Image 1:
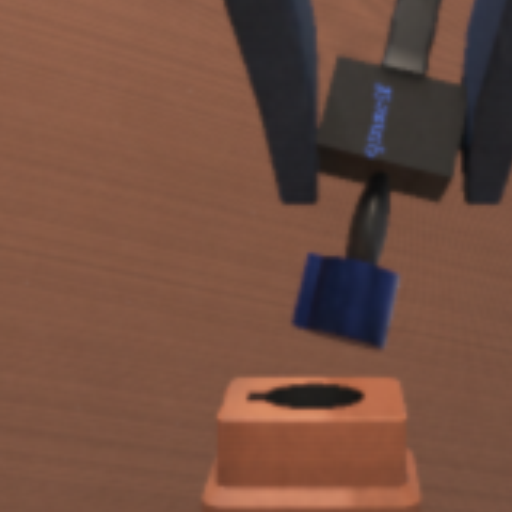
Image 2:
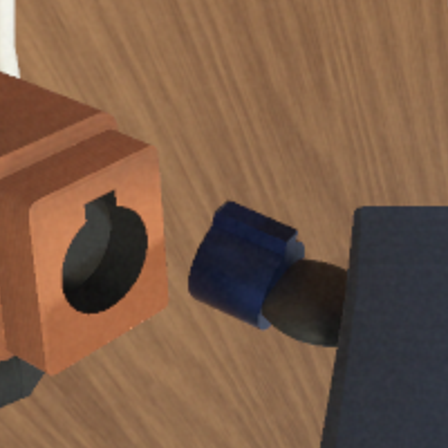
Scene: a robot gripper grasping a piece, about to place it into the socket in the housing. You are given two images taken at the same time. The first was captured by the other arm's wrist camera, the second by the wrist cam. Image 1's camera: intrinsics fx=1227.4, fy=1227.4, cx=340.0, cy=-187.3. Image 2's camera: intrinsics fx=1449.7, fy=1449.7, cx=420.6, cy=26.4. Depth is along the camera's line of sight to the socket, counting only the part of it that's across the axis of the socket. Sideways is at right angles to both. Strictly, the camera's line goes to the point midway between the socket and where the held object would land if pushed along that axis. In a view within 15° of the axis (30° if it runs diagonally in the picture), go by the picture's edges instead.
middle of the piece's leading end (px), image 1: (344, 340)
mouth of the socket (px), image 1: (313, 396)
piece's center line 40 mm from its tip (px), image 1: (409, 41)
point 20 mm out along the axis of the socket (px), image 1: (314, 217)
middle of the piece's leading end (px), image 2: (211, 254)
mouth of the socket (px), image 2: (105, 260)
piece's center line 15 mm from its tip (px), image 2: (329, 307)
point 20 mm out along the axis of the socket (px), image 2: (241, 324)
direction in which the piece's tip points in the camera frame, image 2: [-0.90, -0.35, 0.24]
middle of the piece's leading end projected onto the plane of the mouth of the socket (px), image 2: (188, 243)
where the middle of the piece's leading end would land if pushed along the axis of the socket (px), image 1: (344, 371)

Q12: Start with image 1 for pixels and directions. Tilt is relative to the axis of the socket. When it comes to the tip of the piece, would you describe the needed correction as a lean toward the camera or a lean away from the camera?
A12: Away

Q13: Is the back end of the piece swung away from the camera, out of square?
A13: Yes

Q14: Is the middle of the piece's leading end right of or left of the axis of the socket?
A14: right

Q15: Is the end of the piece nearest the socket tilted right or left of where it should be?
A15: left

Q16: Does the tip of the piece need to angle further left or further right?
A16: Further right

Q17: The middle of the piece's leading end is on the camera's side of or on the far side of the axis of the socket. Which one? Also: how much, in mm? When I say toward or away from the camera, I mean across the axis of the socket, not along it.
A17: far side, 11.9 mm

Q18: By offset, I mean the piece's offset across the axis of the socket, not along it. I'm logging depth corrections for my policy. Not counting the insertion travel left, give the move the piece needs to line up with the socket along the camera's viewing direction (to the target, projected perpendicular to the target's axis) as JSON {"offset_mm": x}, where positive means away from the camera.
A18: {"offset_mm": -11.9}

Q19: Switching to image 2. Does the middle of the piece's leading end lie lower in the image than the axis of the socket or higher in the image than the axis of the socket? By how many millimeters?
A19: higher, 5.3 mm
